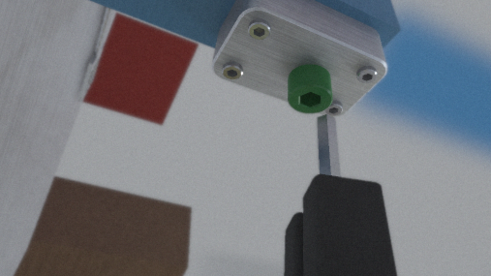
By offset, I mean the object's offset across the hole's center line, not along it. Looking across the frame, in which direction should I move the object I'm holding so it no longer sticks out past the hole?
To the left.
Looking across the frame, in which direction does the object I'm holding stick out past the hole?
To the right.
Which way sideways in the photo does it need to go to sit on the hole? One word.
left
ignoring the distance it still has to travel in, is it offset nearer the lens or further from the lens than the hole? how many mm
further from the lens, 2.5 mm
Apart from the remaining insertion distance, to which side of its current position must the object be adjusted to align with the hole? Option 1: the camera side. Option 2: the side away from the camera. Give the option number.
1
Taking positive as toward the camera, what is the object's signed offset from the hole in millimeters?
-2.5 mm
